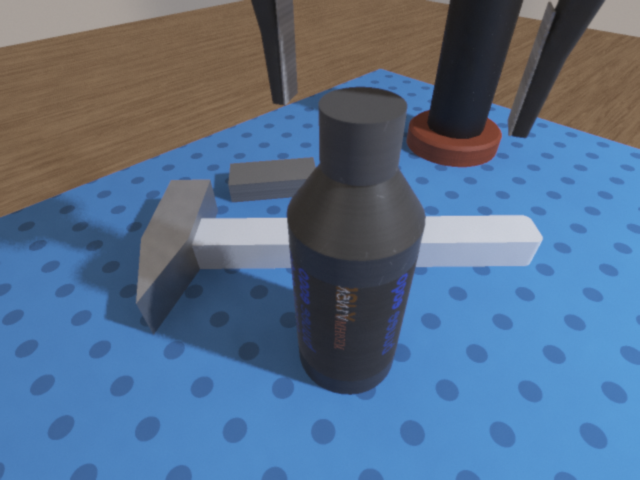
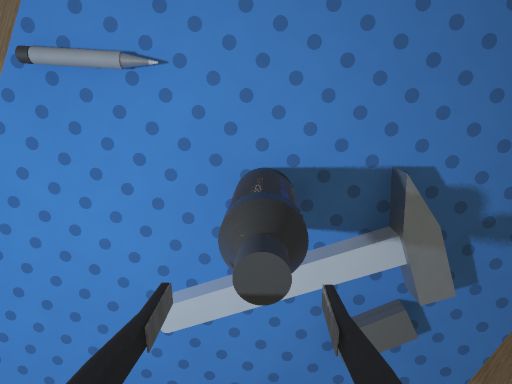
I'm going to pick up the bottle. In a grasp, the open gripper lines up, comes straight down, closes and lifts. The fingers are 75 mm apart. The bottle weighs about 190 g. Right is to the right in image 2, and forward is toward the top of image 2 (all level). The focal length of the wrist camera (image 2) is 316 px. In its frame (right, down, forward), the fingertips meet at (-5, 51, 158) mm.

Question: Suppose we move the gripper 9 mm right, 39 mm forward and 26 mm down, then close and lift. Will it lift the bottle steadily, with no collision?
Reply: No.
